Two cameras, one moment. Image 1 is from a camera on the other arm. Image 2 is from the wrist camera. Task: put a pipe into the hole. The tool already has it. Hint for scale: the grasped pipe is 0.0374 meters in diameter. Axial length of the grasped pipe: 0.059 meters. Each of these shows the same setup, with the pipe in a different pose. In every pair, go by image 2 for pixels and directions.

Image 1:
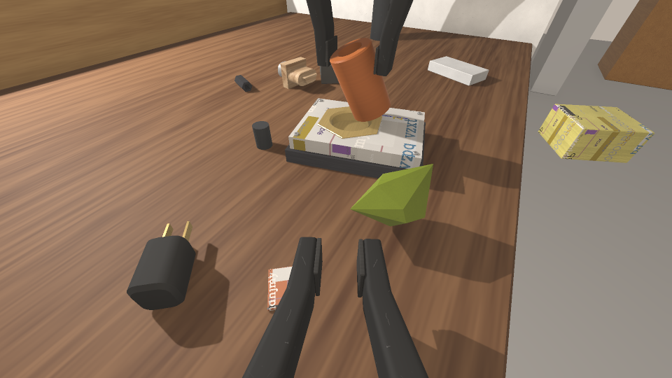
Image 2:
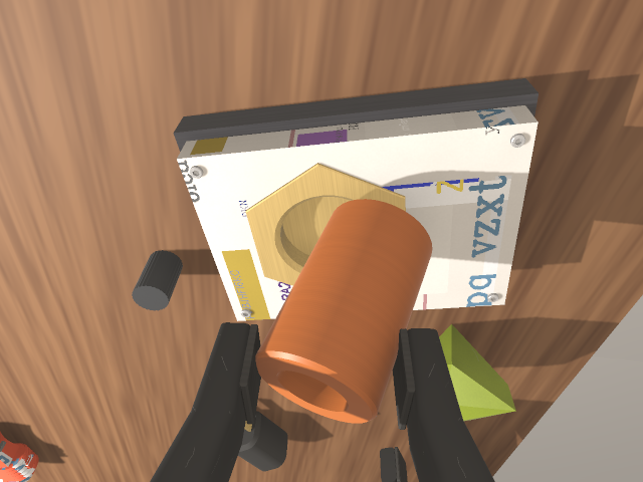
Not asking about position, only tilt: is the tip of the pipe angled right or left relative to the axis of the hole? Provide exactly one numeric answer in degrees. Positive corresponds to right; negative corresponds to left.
+22
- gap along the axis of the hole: 10.2 mm

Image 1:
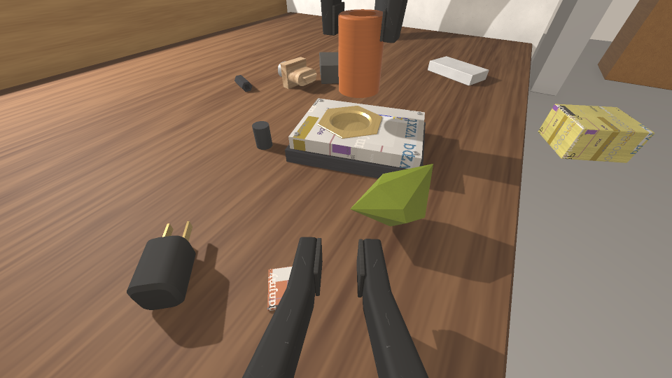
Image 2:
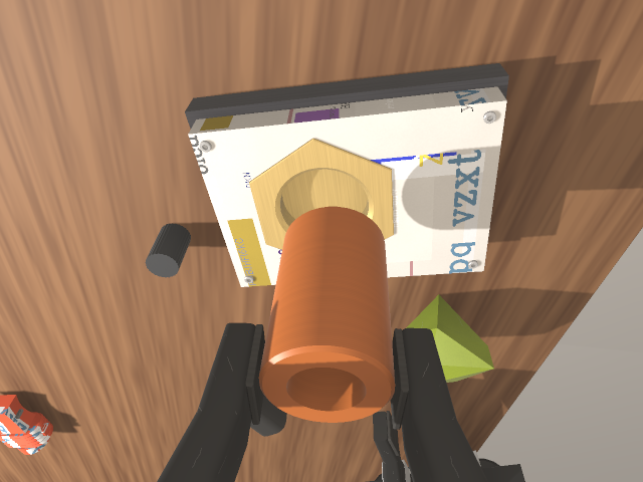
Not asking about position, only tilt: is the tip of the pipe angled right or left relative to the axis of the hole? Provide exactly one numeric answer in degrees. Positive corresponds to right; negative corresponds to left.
+1
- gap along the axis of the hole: 29.7 mm

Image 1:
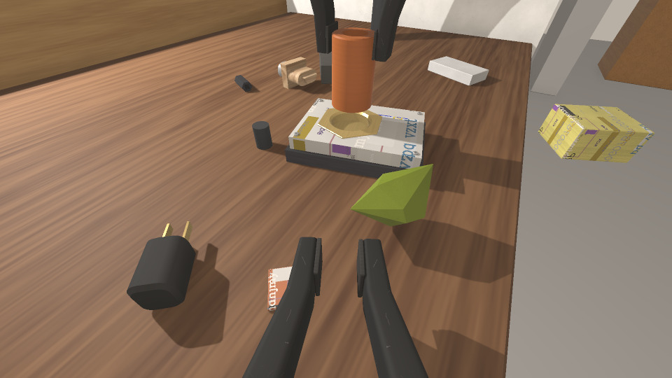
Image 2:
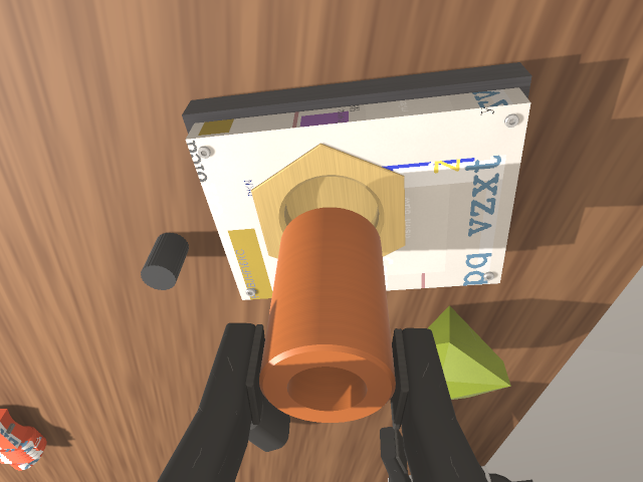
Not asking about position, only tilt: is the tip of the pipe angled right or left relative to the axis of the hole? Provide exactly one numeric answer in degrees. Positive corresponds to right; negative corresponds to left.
0
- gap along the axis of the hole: 17.1 mm

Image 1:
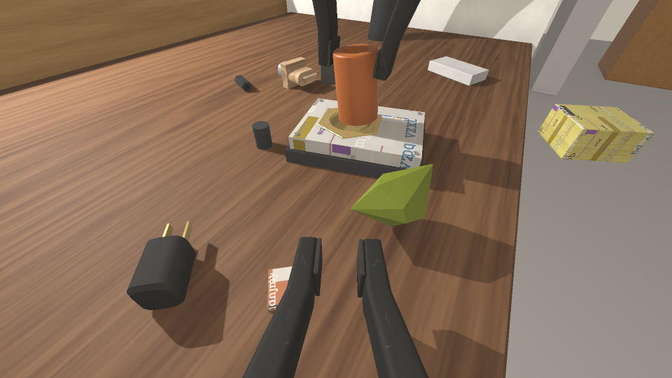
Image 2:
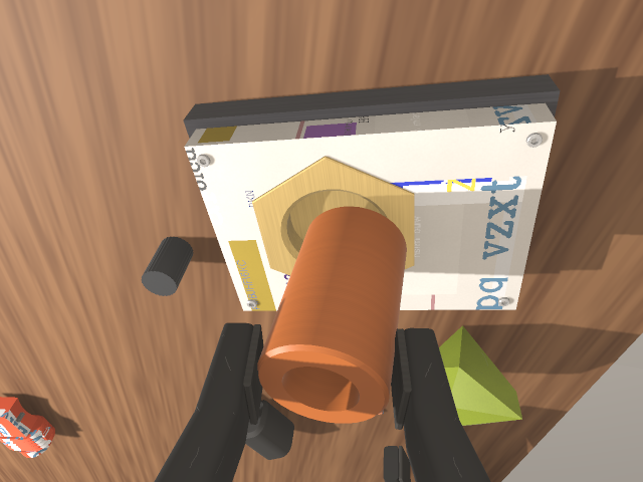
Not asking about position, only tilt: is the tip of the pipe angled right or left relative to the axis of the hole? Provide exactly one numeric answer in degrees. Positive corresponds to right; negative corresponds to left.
+6
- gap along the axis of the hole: 5.6 mm

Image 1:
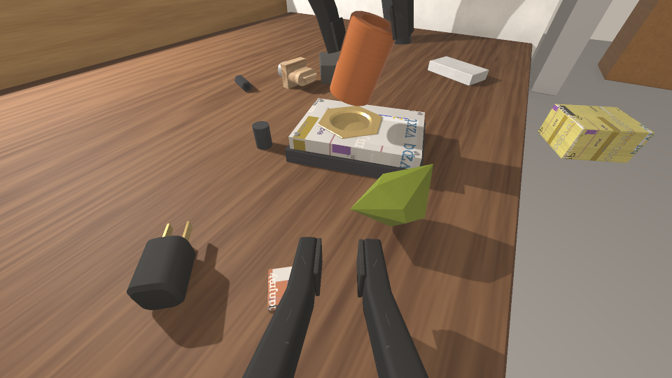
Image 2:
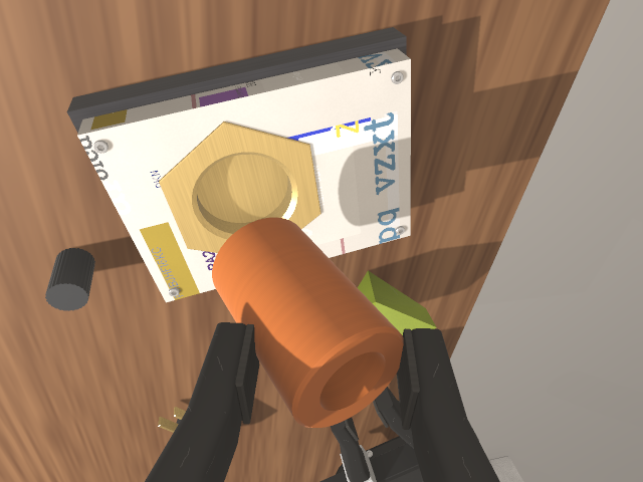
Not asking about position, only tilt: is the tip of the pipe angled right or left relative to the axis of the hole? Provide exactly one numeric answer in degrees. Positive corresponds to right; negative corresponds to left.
-17
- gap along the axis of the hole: 30.0 mm

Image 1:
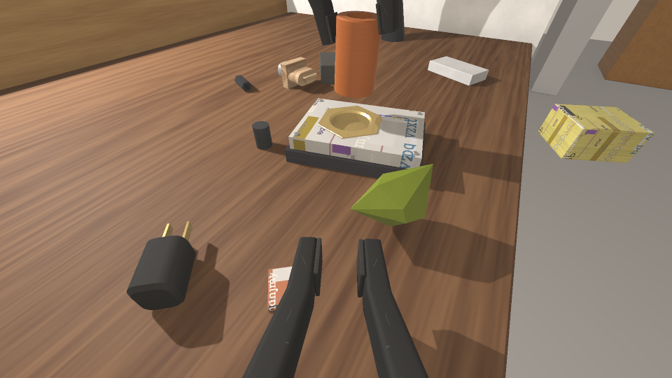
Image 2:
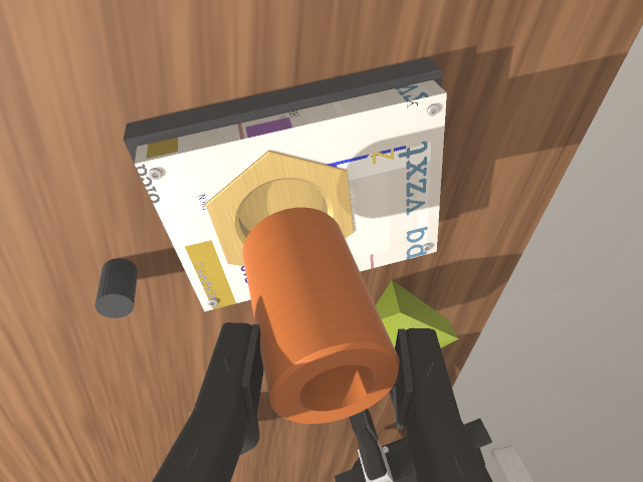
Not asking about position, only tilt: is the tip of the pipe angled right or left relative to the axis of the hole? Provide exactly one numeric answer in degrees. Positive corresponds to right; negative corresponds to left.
-1
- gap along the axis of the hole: 27.6 mm
